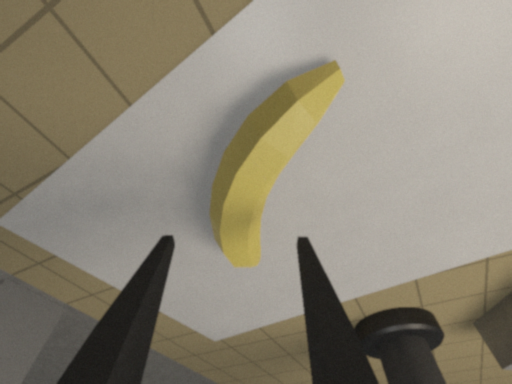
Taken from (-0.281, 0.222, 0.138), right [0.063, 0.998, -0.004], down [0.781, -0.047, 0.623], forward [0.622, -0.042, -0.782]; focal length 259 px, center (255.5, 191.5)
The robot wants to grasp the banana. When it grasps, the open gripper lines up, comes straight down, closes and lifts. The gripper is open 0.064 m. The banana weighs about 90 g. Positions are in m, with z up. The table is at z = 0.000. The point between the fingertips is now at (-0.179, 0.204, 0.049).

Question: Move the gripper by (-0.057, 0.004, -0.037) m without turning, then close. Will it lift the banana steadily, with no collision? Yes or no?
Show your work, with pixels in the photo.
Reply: Open fingertips: (170, 104) and (300, 105)
Their height above the table: 0.012 m
Way in: a finger hits the banana at (303, 121).
Answer: No

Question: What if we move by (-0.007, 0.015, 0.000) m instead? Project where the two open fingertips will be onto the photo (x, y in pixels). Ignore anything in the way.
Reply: (200, 228) and (327, 229)

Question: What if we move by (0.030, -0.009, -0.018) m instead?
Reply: (179, 249) and (278, 250)

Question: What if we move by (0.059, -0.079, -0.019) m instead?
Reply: (95, 276) and (183, 277)

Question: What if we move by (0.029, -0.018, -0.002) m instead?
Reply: (157, 270) and (264, 271)
